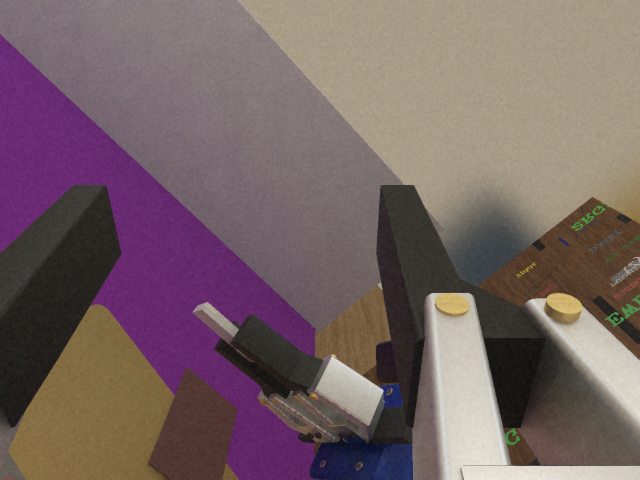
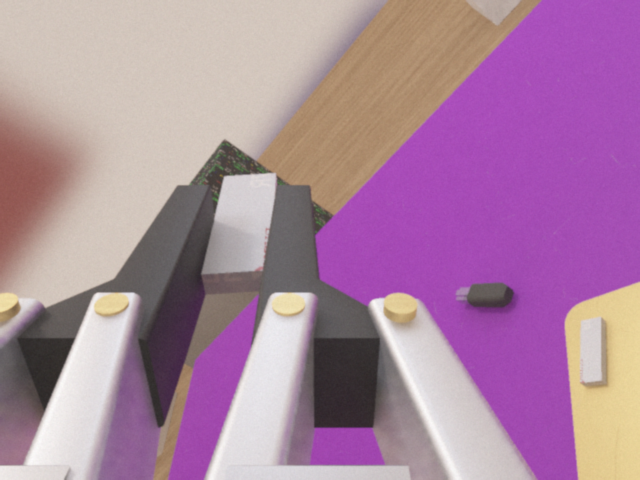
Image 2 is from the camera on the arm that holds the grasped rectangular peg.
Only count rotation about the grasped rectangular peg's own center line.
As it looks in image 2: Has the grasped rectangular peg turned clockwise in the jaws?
No
